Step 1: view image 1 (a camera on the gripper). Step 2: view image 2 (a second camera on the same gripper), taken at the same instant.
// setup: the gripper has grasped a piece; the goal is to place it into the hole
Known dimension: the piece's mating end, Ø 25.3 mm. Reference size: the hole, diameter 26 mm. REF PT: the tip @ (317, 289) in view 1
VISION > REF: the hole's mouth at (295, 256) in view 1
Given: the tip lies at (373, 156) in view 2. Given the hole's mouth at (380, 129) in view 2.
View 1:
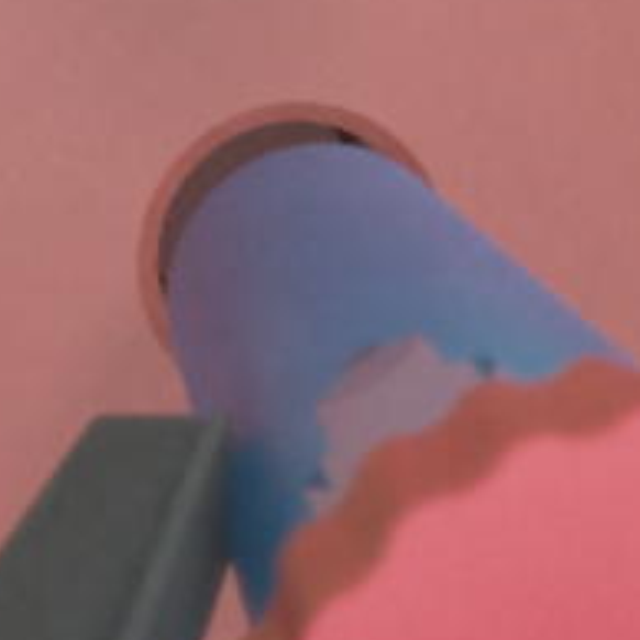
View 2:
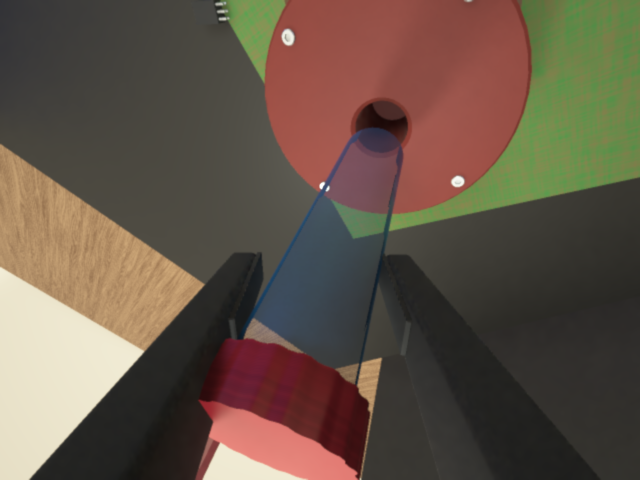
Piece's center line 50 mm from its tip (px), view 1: (409, 434)
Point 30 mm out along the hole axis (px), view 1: (339, 308)
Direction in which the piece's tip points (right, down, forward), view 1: [-0.28, 0.00, 0.96]
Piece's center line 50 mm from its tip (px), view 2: (347, 226)
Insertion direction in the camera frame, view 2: [0.30, -0.65, 0.70]
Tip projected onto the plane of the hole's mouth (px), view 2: (382, 132)
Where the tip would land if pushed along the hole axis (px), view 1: (281, 246)
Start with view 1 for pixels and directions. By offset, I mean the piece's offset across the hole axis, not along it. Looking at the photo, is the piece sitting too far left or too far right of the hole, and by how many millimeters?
Too far left, 1.3 mm
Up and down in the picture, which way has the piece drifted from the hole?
Up
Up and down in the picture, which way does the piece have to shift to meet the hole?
Down
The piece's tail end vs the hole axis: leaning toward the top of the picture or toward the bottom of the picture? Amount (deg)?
Down, 1°
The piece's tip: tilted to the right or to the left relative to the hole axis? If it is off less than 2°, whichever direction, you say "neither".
neither
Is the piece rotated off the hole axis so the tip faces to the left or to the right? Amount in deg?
Right, 1°
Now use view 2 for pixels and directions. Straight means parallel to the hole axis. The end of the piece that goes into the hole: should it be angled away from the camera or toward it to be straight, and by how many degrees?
Toward the camera, 2°
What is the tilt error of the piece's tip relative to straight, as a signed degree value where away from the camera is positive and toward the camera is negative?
+2°
